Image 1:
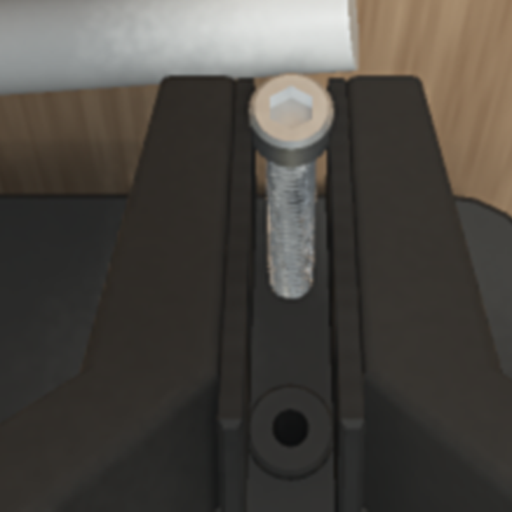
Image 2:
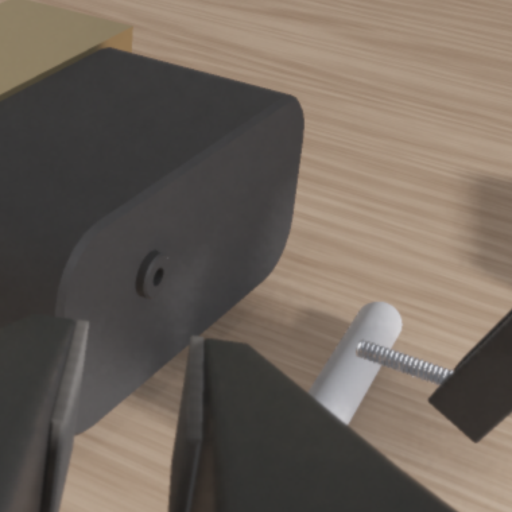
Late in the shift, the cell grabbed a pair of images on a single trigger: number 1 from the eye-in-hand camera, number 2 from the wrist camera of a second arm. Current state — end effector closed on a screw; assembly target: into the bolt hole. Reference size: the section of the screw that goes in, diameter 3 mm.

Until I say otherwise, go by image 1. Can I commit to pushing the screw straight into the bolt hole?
Yes. It's lined up and straight, so slide it straight in.
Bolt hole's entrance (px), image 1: (290, 428)
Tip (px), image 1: (291, 279)
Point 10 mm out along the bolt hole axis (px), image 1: (290, 393)
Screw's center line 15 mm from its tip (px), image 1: (291, 188)
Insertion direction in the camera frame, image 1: [0.00, 0.58, 0.81]
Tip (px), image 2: (359, 347)
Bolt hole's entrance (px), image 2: (158, 276)
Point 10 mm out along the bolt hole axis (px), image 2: (211, 295)
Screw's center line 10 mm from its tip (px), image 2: (421, 369)
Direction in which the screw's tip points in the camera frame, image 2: [-0.82, -0.34, 0.47]
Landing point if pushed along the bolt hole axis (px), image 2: (158, 277)
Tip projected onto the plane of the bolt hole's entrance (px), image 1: (291, 427)
